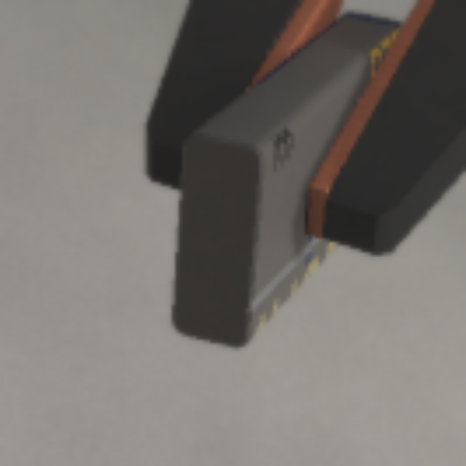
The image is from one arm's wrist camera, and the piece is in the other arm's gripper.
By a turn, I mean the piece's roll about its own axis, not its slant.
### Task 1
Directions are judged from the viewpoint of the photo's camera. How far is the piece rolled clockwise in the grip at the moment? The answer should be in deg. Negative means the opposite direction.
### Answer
-7
